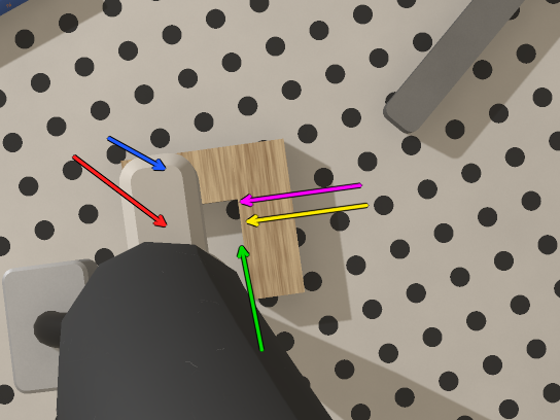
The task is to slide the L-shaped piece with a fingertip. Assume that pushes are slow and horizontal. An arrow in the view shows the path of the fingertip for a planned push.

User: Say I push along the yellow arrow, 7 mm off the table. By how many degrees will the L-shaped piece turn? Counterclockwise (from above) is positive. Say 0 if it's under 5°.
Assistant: -6

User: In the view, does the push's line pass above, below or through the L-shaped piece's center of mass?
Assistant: Below it

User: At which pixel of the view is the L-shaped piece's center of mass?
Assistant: (230, 202)

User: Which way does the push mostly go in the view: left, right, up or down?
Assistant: left

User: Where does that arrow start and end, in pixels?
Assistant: From (366, 205) to (248, 221)
